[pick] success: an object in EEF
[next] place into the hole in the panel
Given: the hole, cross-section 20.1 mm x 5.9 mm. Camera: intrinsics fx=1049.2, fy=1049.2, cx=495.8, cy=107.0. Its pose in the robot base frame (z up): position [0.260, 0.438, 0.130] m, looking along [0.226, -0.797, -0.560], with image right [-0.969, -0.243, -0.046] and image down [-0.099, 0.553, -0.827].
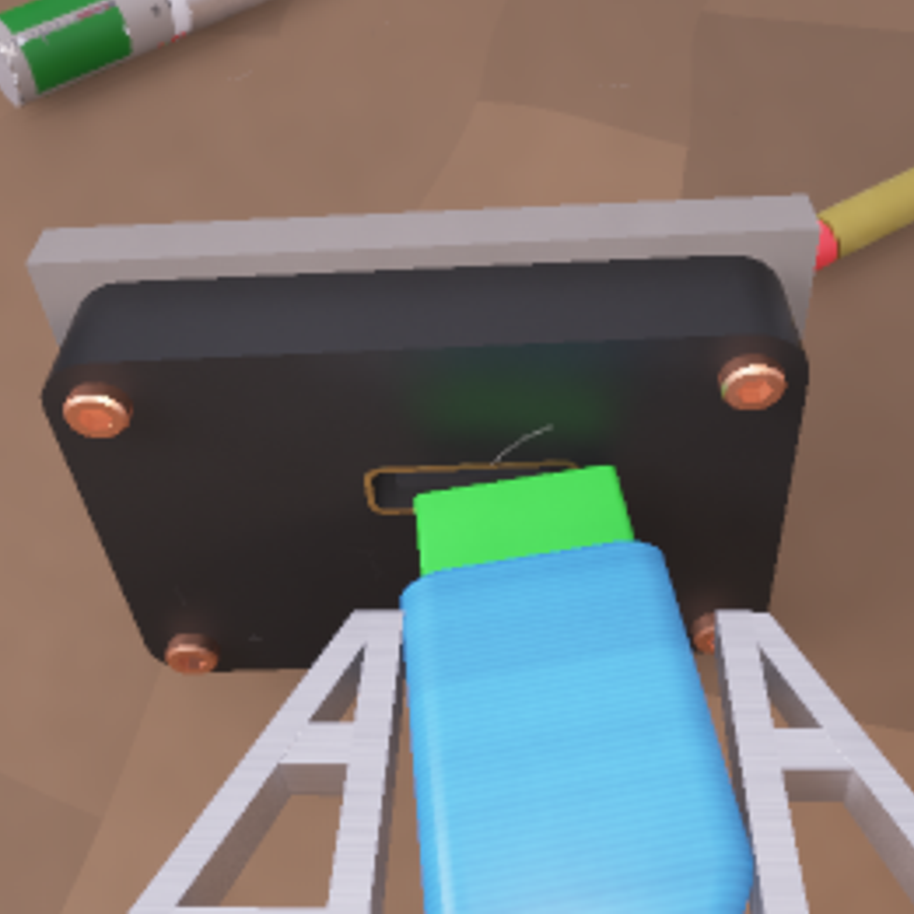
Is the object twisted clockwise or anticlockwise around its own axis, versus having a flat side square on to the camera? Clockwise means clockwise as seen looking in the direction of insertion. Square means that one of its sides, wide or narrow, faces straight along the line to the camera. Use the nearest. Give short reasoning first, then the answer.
Across its tip, its midline runs from [416, 509] to [614, 478]
Square to the camera, that would run from [417, 513] to [613, 473]
So it's rolled about 4° clockwise
Answer: clockwise
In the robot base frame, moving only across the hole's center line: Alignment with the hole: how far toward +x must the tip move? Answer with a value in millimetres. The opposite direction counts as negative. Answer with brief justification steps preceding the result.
Move to the right ≈ -4.2 mm, along [-0.97, -0.26, -0.04]
Move further from the camera ≈ 2.5 mm, along [0.04, 0.01, -1.00]
x: -4.2 × -0.97 + 2.5 × 0.04 = 4.2 mm
Answer: +4.2
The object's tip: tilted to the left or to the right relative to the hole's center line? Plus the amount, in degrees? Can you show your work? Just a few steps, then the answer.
Tip at [515, 493]
30 mm back along its center line: [582, 848]
If it were straight, that would be at [528, 849]
The difference has a component of 54.2 px to the right
At about 13.65 px/mm, that's 54.2 / 13.65 = 4.0 mm
Its tail end leans asin(4.0 / 30) = 8° that way, so its tip points to the left
Answer: left, 8 degrees
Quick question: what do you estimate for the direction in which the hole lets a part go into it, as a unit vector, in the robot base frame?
[0.26, -0.97, 0.00]
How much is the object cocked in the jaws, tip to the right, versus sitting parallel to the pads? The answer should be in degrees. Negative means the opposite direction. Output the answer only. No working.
-10
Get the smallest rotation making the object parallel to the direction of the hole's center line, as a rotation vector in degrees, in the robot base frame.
[2, 0, -8]
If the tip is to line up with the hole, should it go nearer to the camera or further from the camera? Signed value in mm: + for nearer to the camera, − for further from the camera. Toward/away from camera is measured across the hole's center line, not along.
-2.5
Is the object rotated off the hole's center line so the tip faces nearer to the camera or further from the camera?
nearer
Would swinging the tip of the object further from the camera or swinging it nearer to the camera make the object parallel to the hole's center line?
further
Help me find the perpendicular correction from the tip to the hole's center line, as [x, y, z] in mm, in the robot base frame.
[4.1, 1.1, -2.4]
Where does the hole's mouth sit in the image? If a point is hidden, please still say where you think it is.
[473, 487]
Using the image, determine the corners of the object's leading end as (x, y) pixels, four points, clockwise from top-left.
[413, 493], [614, 461], [613, 494], [418, 524]
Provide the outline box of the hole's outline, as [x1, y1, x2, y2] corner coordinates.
[369, 464, 574, 510]
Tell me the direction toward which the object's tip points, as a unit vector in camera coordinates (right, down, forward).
[-0.15, -0.57, 0.81]
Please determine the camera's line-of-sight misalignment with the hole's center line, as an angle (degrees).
54 degrees
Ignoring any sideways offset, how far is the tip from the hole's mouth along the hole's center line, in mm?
2.6 mm
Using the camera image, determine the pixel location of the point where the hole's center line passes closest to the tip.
[473, 510]
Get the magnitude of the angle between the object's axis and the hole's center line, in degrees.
8 degrees
